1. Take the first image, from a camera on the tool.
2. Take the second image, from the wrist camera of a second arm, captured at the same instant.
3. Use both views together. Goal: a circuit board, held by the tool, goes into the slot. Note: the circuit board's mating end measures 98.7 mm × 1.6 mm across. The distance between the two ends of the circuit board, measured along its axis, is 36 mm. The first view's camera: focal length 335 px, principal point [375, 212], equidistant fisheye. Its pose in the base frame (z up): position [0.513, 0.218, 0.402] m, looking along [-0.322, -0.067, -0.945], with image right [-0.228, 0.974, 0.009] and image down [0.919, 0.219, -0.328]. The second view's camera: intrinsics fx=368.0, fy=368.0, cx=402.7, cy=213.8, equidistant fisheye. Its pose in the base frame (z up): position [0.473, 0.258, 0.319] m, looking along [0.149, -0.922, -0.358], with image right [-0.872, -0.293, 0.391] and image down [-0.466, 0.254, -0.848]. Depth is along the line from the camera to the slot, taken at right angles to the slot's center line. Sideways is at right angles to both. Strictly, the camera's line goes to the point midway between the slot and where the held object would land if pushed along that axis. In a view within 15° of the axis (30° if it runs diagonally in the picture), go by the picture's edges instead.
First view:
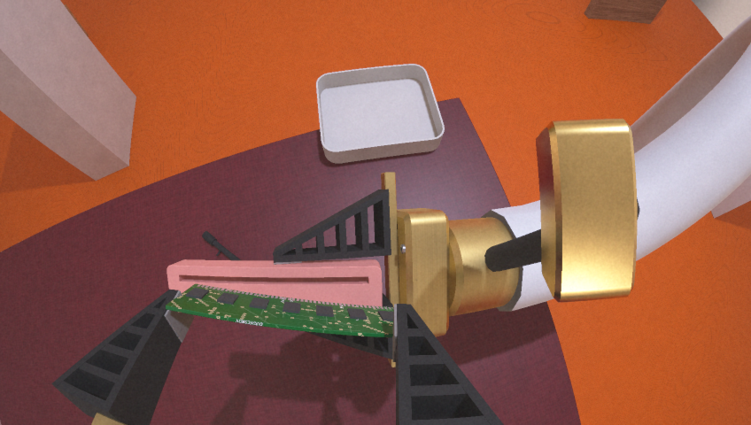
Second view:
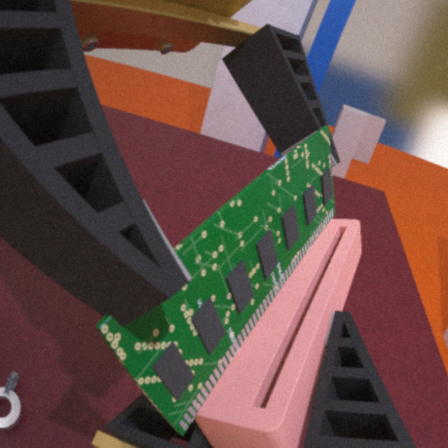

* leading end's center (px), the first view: [295, 299]
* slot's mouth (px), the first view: [266, 281]
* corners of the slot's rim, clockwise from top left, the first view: [179, 275], [366, 276], [367, 283], [180, 281]
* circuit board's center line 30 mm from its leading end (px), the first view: [291, 322]
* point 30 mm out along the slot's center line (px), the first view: [247, 299]
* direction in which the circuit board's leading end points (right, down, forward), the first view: [-0.18, -0.03, 0.98]
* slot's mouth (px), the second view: [312, 288]
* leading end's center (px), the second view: [272, 297]
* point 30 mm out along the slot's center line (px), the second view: [301, 205]
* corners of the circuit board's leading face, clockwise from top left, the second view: [329, 217], [332, 217], [188, 427], [183, 424]
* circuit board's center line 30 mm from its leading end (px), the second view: [251, 209]
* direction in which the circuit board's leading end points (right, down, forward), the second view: [-0.02, 0.86, 0.52]
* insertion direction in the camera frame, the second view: [0.00, 0.92, 0.39]
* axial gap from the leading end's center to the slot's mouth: 6.7 mm
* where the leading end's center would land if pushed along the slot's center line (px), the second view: [276, 314]
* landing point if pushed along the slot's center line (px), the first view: [297, 295]
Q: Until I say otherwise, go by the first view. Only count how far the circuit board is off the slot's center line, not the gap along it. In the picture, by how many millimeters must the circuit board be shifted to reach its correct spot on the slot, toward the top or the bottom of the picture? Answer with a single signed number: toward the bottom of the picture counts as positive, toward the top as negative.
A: -7.0 mm
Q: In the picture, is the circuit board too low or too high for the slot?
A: It's too low in the picture.
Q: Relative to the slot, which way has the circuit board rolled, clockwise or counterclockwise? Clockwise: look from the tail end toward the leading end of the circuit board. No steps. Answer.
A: clockwise
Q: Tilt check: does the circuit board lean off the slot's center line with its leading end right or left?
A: left
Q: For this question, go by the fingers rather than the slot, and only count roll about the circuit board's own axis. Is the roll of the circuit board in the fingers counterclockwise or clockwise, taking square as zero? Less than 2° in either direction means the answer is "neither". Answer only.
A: clockwise
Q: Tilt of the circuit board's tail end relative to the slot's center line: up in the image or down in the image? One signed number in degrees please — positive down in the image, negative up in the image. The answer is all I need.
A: -1.6
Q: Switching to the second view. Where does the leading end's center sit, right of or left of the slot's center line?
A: left
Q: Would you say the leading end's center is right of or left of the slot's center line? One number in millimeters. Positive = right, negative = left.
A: -12.9
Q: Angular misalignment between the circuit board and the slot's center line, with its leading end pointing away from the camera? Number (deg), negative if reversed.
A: +7.9
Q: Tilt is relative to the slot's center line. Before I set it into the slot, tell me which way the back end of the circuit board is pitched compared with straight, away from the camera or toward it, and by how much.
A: Toward the camera by 7.9°
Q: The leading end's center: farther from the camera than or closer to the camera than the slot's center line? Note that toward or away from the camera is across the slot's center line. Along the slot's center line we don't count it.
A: closer
